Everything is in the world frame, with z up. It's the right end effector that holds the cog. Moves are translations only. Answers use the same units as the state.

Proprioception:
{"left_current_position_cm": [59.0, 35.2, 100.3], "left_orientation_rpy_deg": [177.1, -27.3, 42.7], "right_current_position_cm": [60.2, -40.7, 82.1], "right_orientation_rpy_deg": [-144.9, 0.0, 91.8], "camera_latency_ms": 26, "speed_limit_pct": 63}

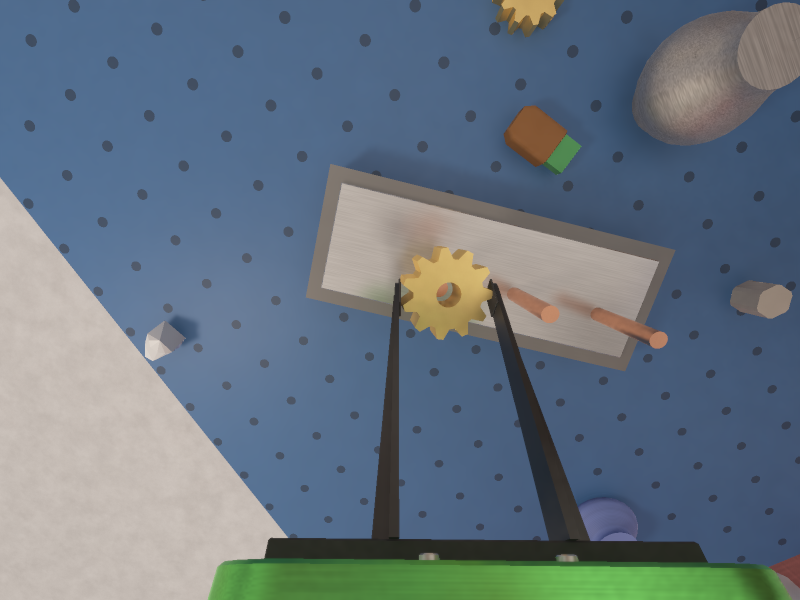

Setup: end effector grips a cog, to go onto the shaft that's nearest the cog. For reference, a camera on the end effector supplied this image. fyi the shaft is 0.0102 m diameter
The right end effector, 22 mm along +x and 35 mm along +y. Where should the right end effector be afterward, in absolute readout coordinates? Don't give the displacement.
[62.4, -37.2, 82.1]
